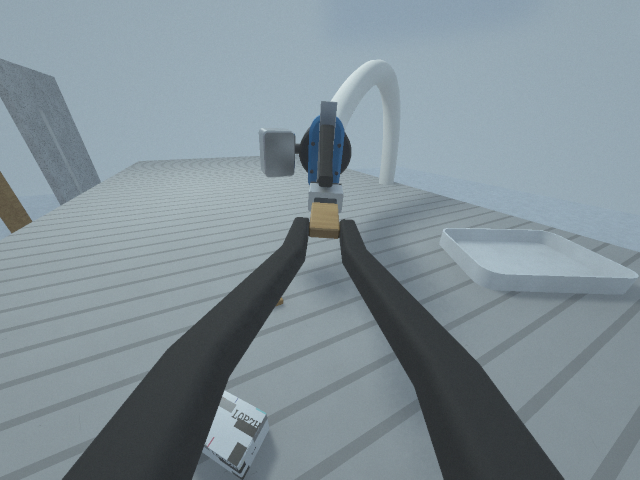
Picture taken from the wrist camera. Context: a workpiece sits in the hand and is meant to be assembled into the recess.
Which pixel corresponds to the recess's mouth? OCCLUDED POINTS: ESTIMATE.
(325, 202)
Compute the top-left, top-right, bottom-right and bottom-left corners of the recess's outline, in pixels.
(314, 197), (337, 198), (336, 207), (313, 206)
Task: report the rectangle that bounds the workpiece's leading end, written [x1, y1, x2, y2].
[312, 202, 336, 211]
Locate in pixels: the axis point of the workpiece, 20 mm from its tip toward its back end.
(324, 223)
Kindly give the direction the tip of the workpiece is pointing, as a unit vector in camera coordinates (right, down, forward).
[0.03, -0.60, 0.80]
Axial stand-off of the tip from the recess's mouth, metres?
0.0226 m
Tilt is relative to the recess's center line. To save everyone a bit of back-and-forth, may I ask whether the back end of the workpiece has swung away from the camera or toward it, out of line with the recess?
Away
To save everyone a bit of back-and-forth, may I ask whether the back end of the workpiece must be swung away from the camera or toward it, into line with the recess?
Toward
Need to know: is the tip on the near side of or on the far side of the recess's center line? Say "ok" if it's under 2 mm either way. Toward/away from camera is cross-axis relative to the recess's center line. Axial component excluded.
Near side
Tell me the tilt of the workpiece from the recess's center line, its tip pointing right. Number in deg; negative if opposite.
0
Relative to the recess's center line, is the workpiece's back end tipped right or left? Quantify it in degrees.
0 degrees
